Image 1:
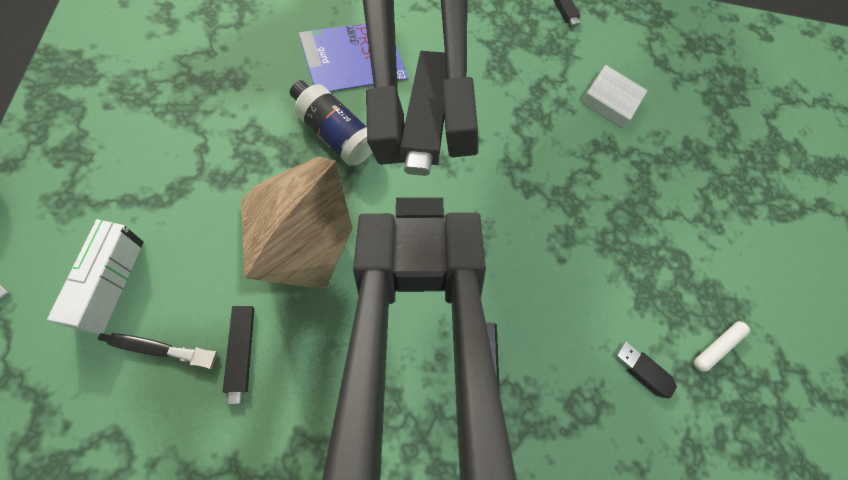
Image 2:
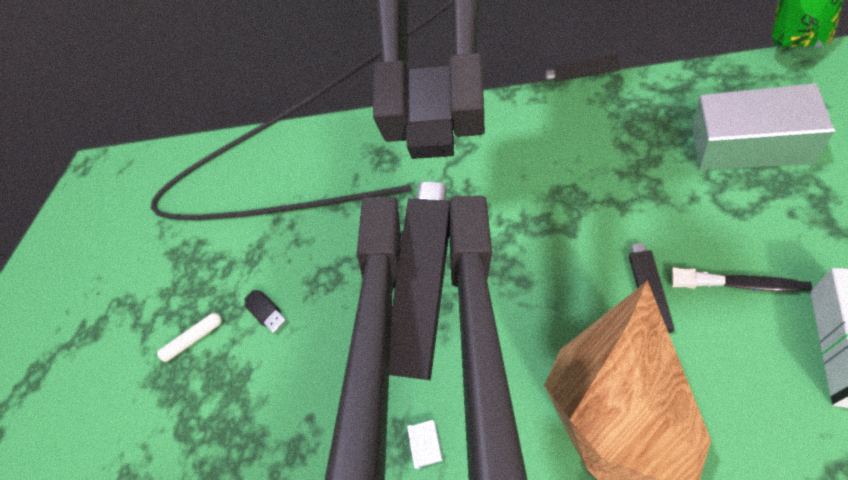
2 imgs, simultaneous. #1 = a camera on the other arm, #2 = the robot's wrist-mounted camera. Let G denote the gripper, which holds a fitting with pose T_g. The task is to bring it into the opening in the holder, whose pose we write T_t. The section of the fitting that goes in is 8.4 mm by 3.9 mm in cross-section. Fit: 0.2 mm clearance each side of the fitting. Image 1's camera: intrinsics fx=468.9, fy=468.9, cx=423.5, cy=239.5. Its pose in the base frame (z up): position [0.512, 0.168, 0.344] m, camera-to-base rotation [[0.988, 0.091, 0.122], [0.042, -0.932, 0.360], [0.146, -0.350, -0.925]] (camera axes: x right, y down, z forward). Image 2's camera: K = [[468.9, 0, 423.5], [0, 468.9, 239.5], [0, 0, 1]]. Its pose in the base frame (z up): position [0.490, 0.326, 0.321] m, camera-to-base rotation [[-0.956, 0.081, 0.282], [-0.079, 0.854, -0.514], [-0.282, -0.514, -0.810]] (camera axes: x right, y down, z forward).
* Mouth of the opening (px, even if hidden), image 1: [419, 207]
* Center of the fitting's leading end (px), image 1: [416, 171]
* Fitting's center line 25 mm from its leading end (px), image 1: [426, 115]
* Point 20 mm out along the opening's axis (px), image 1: [419, 162]
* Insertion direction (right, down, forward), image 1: [0.00, 0.78, -0.62]
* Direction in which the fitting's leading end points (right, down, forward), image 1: [-0.12, 0.84, -0.53]
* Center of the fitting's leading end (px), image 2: [433, 185]
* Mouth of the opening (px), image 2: [430, 152]
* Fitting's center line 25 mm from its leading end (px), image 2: [422, 265]
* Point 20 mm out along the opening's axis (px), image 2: [431, 213]
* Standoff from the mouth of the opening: 12.1 mm
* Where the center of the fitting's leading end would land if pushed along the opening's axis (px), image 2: [432, 147]
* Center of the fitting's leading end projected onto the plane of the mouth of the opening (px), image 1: [416, 199]
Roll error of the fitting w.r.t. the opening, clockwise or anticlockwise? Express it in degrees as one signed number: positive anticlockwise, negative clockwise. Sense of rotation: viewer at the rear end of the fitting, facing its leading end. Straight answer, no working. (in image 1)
1
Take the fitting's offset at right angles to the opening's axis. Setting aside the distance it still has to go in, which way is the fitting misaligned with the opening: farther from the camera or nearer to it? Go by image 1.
Nearer
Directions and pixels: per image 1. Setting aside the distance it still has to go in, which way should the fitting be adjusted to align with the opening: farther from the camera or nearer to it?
Farther
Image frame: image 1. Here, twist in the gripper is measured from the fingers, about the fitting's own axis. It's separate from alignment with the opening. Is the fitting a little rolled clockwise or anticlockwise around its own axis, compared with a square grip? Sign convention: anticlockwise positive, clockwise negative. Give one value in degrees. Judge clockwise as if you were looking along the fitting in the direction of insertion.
7
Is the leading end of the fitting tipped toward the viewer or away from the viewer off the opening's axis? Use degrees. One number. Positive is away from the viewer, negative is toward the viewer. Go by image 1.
6
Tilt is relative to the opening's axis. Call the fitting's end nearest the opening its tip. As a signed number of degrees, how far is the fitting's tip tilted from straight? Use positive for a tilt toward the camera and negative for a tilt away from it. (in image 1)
-6°
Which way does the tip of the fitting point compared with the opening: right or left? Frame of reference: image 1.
Left
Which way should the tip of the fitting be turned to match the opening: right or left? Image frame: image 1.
Right
